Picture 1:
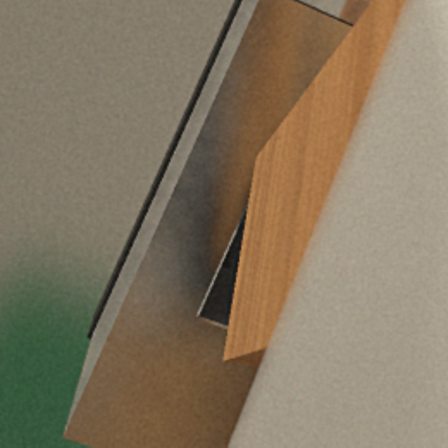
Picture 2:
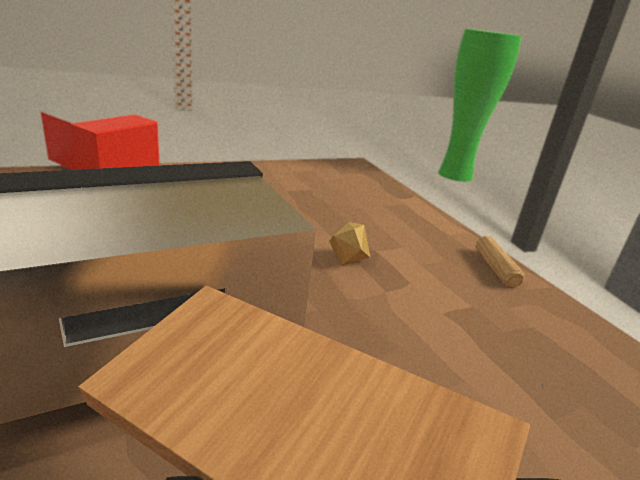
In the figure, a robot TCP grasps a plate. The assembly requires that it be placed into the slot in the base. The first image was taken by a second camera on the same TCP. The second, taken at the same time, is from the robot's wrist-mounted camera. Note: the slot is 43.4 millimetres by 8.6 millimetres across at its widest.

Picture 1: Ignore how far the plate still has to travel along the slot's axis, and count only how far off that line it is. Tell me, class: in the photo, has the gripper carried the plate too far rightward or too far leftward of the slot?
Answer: It has carried it too far leftward.
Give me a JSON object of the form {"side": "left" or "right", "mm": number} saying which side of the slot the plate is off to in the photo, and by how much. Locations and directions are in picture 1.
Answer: {"side": "left", "mm": 1.1}
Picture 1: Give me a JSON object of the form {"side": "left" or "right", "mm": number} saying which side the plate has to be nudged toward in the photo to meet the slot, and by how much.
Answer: {"side": "right", "mm": 1.1}
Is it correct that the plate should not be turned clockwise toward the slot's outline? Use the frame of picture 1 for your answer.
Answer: No
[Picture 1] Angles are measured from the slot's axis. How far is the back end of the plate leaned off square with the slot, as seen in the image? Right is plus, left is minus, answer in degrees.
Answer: 14°
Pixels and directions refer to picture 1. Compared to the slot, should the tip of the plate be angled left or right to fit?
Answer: Right.
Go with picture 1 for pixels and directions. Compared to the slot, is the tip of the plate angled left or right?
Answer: Left.
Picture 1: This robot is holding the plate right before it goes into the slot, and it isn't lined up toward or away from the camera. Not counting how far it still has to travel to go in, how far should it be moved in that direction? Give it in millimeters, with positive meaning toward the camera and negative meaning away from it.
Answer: +0.9 mm
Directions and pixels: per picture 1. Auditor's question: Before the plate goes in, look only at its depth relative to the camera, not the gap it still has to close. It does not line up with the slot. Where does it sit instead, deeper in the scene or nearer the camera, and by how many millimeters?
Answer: Deeper in the scene, 0.9 mm
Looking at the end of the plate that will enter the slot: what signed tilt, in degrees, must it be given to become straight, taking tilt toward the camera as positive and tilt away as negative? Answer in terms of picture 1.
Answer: 27°
